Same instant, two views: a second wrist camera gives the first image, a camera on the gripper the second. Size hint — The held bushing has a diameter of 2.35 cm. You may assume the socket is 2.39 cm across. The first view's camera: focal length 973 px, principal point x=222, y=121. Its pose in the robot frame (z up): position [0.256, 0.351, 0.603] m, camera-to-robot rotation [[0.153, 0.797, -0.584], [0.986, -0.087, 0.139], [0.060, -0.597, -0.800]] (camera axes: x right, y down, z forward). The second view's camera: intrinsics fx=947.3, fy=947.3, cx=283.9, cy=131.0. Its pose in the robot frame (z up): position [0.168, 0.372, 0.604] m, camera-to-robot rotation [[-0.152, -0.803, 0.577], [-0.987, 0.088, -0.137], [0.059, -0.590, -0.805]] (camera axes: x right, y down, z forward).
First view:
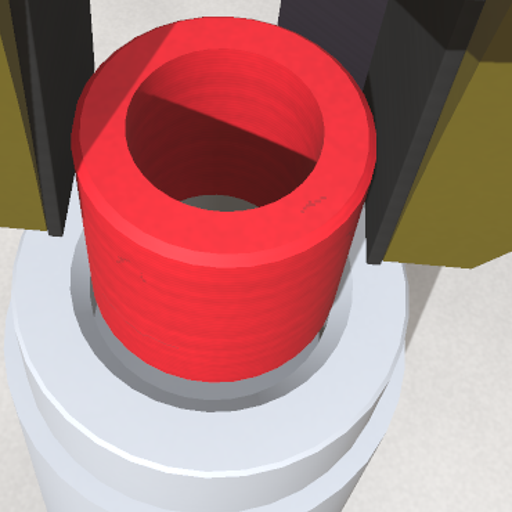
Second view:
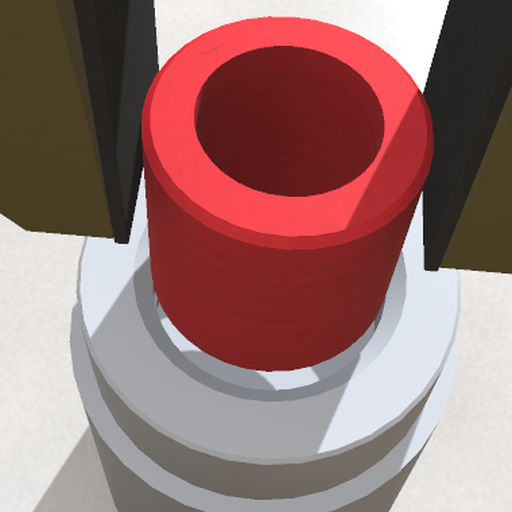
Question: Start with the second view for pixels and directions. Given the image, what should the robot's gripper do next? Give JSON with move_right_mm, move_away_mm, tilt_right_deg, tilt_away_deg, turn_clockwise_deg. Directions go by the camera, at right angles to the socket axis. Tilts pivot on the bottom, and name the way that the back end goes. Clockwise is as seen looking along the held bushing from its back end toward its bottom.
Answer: {"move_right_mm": 0.1, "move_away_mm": 0.0, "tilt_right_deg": -1, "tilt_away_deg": -1, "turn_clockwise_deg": 0}
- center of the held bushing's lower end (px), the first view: x=214, y=263
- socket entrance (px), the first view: x=212, y=273
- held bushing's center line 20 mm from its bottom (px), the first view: x=223, y=145
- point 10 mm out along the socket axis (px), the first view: x=218, y=220
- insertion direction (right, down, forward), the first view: [-0.06, 0.60, 0.80]
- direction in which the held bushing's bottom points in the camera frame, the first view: [-0.04, 0.58, 0.81]
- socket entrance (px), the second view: x=271, y=268
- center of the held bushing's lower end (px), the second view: x=270, y=258
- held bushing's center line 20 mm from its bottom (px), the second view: x=287, y=137
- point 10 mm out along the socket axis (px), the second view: x=276, y=217
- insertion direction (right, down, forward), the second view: [-0.06, 0.59, 0.81]
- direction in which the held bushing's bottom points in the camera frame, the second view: [-0.08, 0.60, 0.79]
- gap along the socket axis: 2.1 mm
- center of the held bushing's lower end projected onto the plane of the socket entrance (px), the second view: x=269, y=268
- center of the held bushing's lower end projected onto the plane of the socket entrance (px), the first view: x=213, y=273
